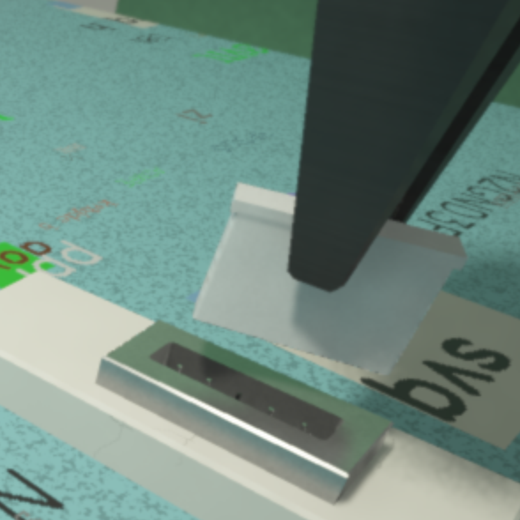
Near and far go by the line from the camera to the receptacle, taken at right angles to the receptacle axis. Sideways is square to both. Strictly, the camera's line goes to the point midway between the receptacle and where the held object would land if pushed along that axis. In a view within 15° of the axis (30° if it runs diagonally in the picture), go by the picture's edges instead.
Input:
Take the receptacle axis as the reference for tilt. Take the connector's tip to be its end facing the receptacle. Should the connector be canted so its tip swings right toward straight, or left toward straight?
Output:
Right
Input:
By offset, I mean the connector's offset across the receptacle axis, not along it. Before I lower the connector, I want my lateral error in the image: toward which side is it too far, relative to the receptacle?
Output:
The right.
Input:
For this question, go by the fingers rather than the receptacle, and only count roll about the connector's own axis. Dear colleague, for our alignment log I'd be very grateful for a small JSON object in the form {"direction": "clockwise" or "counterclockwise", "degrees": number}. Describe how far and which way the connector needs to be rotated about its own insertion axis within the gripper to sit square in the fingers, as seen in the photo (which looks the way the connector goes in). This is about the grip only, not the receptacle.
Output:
{"direction": "clockwise", "degrees": 22}
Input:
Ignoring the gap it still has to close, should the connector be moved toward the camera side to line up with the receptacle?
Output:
Yes
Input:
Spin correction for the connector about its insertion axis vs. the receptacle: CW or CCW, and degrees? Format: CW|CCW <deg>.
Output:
CW 22
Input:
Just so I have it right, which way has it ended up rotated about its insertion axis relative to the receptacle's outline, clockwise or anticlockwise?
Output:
Anticlockwise
